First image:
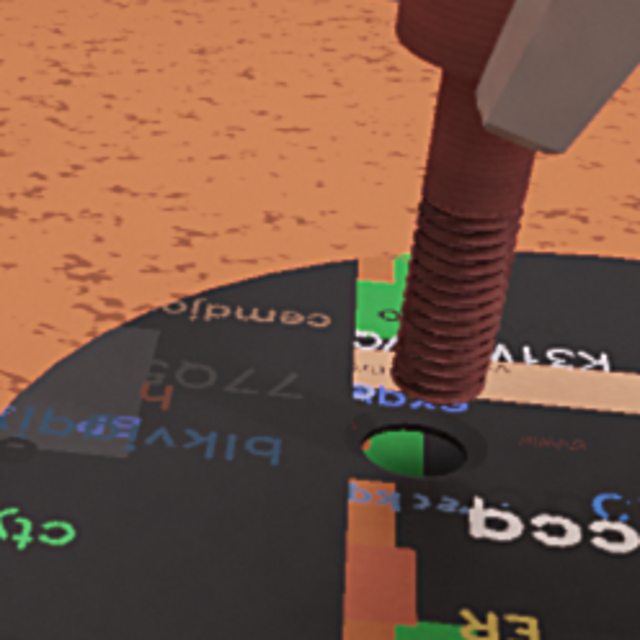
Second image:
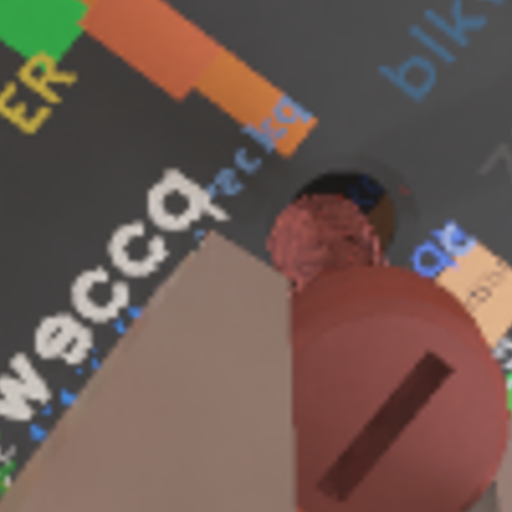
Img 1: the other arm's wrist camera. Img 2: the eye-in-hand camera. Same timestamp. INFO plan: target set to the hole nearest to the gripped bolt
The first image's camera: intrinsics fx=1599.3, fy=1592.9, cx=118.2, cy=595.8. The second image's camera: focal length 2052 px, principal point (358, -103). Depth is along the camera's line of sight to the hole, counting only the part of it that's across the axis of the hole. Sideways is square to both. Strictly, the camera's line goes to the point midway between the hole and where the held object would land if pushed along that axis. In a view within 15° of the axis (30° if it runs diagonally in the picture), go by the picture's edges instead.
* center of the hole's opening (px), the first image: (415, 441)
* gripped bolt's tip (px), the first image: (437, 380)
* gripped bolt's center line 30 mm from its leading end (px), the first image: (506, 21)
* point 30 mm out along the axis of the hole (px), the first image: (472, 100)
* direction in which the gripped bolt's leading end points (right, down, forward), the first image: [-0.03, 0.74, 0.67]
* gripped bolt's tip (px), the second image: (321, 243)
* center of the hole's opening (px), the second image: (343, 228)
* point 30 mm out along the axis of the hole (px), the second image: (432, 387)
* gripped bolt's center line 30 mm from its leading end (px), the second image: (372, 392)
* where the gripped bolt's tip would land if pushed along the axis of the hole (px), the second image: (302, 206)
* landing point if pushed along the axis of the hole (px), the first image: (422, 464)

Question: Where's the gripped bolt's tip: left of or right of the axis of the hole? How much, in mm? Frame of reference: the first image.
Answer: right, 0.9 mm

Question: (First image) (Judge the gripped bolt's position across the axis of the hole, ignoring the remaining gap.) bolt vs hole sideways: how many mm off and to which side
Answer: 0.9 mm, right

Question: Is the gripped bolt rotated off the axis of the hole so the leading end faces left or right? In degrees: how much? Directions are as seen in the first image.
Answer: left, 1 degree

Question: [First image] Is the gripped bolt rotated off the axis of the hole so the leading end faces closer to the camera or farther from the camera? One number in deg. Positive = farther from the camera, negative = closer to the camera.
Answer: 6

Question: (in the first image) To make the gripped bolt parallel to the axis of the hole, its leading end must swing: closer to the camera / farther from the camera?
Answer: closer

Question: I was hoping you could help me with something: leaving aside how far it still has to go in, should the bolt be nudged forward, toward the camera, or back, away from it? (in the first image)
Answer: back

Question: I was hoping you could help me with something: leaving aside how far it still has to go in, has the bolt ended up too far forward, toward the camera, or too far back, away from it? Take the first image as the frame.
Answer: forward
